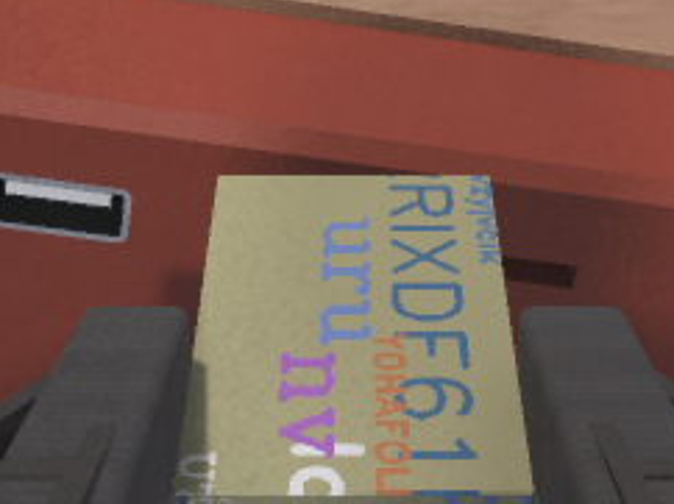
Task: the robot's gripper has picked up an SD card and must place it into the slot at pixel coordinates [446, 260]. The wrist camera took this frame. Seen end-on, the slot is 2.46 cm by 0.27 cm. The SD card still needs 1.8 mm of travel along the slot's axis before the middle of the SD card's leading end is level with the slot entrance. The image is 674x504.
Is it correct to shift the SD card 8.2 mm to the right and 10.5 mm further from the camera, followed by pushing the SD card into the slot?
Not yet. Swing the SD card's rear end 3° nearer to the camera, pivoting on its leading end. Twist it 9° clockwise, as seen from its rear end. Then make that move, and slide it straight in.
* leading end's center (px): (353, 183)
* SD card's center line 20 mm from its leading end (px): (353, 362)
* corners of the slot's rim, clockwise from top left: (318, 231), (578, 266), (572, 288), (314, 254)
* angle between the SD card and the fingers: 25°
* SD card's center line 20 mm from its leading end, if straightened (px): (351, 353)
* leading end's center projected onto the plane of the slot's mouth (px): (353, 170)
